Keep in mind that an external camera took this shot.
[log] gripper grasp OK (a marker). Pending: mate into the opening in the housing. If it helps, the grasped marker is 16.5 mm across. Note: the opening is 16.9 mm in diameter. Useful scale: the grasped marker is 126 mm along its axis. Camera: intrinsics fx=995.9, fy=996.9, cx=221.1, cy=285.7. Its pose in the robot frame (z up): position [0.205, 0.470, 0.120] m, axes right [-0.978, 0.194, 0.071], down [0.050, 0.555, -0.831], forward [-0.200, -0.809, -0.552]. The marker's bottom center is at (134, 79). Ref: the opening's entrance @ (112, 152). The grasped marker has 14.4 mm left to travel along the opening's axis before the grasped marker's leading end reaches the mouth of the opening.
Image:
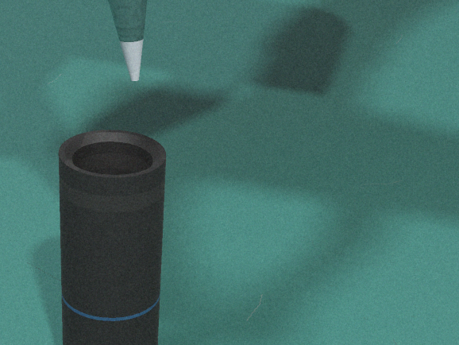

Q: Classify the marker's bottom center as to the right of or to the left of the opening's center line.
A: right
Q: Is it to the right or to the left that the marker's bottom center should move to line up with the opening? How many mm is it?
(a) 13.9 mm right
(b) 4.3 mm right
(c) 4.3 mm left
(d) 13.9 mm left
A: c
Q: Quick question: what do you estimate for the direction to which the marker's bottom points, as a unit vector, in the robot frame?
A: [-0.10, 0.10, -0.99]
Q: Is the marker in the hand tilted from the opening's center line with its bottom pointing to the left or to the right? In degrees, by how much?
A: right, 6°
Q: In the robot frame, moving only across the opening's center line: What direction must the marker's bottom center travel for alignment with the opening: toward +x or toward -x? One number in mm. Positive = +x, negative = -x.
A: 4.9
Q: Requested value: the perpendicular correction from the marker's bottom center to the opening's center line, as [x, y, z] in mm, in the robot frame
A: [4.9, 4.2, 0.0]
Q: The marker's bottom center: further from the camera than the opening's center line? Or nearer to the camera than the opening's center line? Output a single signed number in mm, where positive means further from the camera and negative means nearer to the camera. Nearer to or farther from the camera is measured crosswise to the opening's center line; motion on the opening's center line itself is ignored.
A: 4.7
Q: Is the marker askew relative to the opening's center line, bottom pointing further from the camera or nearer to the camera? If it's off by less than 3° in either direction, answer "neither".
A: nearer
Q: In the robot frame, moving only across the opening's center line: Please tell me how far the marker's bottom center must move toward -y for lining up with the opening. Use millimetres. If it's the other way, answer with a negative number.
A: -4.2
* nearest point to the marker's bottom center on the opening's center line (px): (113, 88)
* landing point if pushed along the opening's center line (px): (133, 143)
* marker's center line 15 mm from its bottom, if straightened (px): (136, 8)
